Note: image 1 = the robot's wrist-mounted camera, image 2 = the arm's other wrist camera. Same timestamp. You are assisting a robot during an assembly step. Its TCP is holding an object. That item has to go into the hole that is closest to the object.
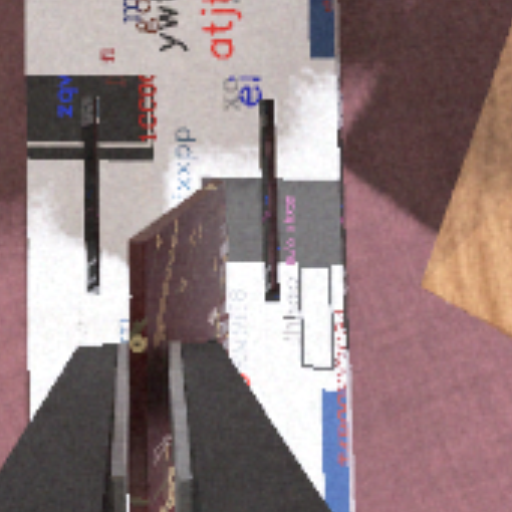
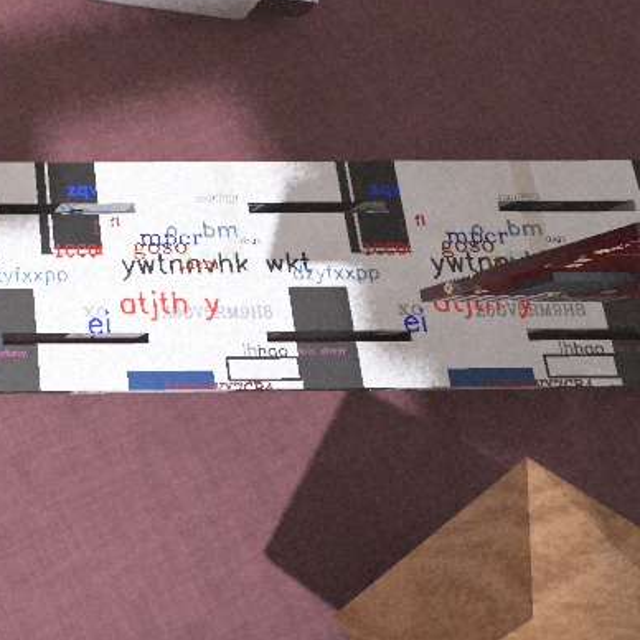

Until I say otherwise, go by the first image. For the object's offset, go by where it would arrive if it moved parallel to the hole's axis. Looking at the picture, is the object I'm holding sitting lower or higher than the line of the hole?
lower
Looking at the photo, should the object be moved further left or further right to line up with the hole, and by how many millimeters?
Further left, 2.2 mm
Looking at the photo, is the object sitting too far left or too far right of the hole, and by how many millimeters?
Too far right, 2.2 mm
